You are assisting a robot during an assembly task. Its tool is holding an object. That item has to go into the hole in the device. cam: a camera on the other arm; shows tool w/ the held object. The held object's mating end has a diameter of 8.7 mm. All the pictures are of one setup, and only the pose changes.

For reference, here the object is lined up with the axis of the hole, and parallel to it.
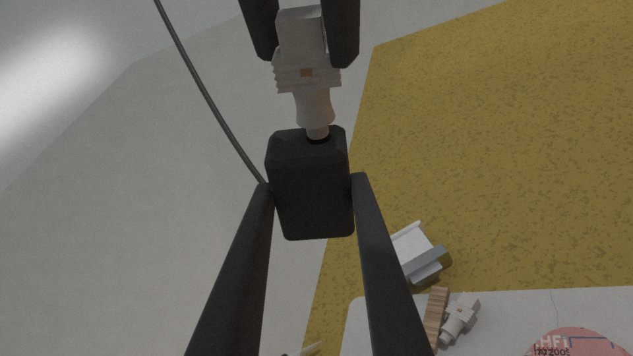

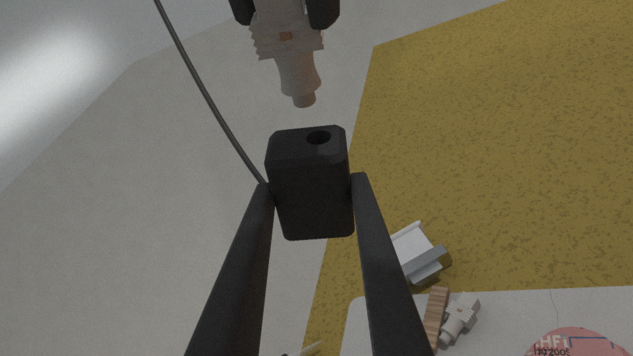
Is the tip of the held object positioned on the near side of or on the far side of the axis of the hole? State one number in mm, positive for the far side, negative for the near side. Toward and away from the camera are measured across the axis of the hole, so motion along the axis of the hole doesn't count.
3.5

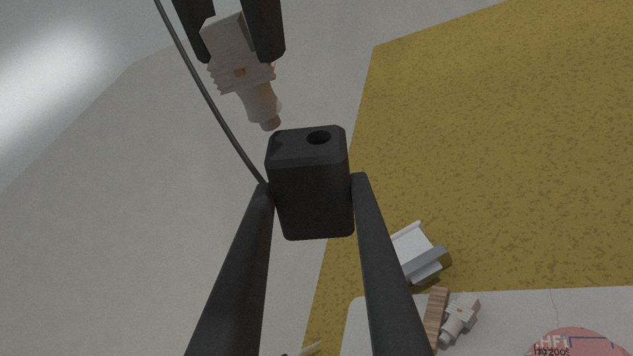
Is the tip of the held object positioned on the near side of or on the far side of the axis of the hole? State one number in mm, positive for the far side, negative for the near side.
14.4

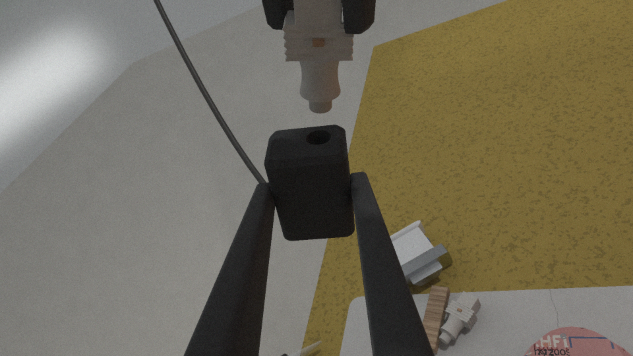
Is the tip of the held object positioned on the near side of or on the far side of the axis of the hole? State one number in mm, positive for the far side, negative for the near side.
2.0

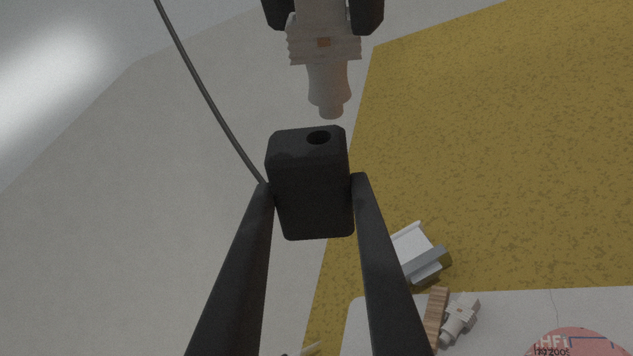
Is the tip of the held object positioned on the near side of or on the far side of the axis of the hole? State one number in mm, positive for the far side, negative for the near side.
-8.2

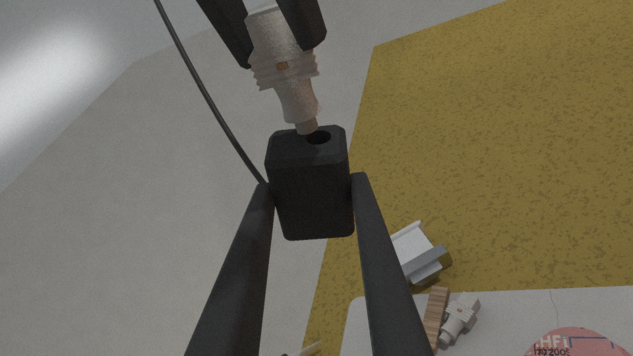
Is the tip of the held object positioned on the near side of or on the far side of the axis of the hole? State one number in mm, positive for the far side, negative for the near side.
2.4

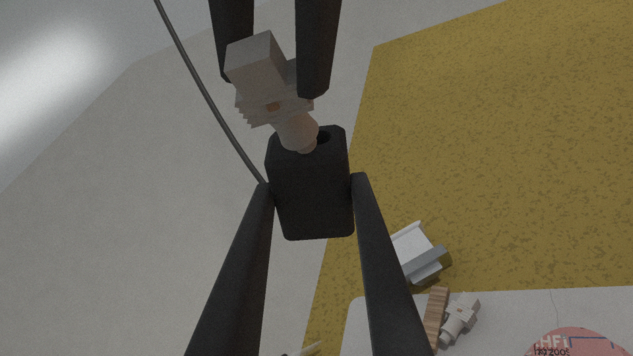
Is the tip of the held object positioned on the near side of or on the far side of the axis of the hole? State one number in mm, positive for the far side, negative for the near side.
-7.5

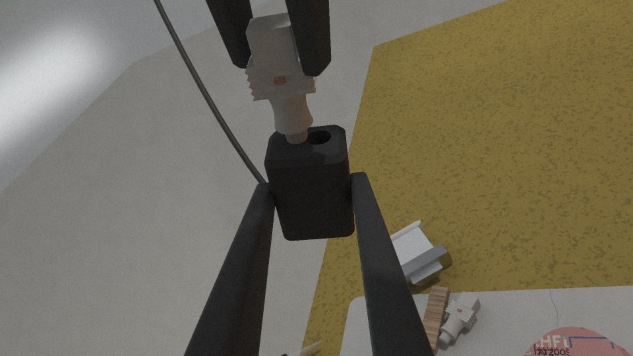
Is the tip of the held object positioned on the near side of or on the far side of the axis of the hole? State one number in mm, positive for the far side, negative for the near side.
1.8
